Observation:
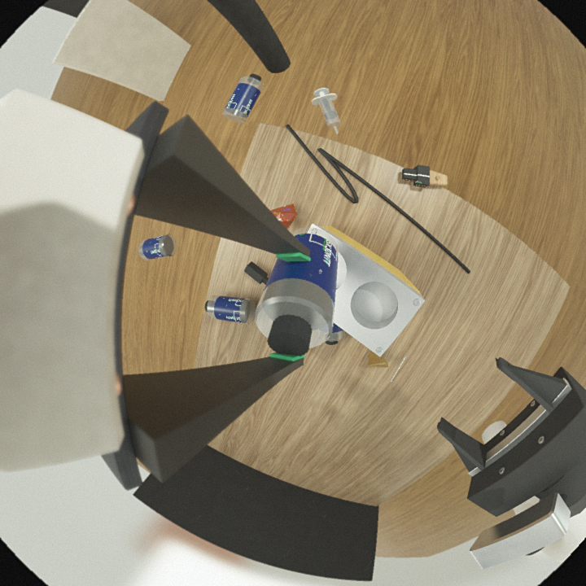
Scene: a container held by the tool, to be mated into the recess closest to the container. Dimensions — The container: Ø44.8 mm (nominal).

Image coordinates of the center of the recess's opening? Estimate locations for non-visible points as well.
[323, 269]

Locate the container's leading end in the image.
[310, 250]

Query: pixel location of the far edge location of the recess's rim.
[301, 272]

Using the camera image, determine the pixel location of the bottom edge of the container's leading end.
[316, 270]

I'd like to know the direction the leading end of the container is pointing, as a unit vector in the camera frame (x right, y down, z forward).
[0.18, -0.66, 0.72]

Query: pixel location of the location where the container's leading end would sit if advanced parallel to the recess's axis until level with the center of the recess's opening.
[324, 250]

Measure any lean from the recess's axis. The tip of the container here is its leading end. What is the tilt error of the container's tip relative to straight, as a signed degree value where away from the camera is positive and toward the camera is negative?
+6°

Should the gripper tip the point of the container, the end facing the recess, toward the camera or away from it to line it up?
Toward the camera

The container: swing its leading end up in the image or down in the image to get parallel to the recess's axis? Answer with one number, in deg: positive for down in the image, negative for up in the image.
33

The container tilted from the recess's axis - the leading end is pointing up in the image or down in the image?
Up

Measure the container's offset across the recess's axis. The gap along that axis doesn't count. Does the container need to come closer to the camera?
No.

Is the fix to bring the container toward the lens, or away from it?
Away from the lens, 4.0 mm.
